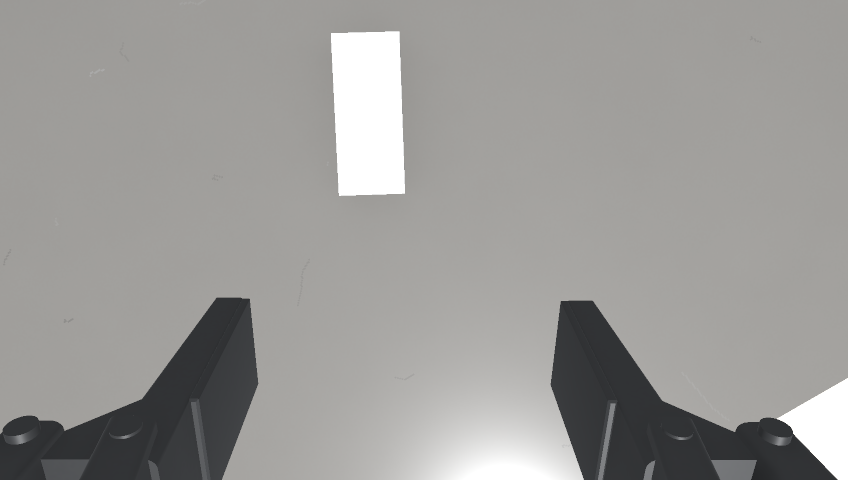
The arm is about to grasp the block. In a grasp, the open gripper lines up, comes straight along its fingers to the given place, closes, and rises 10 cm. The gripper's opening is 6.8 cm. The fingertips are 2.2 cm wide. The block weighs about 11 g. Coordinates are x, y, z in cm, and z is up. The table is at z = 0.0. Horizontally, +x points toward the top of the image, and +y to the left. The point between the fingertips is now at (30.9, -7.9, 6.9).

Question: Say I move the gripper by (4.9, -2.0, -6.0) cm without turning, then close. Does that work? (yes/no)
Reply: no
